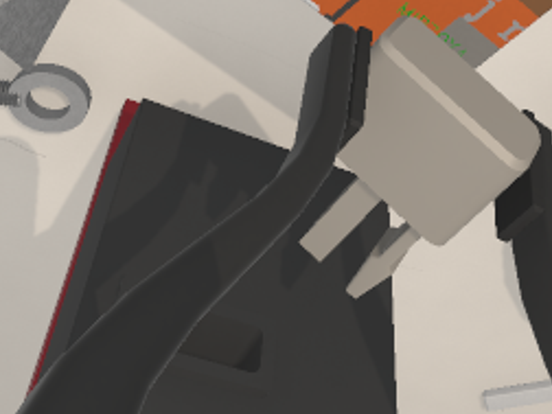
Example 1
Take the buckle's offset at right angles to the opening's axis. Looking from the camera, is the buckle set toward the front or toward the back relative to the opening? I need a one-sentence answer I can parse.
It is set toward the back.
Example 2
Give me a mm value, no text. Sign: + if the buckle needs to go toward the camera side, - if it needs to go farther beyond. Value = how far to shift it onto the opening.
5.3
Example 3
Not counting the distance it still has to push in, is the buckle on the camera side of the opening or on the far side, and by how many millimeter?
On the far side, 5.3 mm.
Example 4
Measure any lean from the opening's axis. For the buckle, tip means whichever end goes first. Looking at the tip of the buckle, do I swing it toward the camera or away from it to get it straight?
Toward
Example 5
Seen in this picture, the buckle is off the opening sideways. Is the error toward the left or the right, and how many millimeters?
Toward the right, 8.0 mm
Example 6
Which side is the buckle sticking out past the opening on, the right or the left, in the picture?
right
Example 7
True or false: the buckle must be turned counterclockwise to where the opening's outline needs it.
True
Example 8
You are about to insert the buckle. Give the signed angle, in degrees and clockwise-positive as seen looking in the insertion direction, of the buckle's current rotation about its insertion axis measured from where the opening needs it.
+27°
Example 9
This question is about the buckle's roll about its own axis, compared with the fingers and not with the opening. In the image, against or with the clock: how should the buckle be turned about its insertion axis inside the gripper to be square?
against the clock
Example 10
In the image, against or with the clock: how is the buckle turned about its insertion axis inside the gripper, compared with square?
with the clock
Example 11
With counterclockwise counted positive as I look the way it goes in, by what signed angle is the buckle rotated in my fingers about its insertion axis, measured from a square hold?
-26°
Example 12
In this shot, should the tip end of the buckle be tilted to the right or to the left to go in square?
It should be tilted to the right.
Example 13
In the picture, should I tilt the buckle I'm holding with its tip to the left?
No
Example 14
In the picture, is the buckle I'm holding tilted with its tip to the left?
Yes
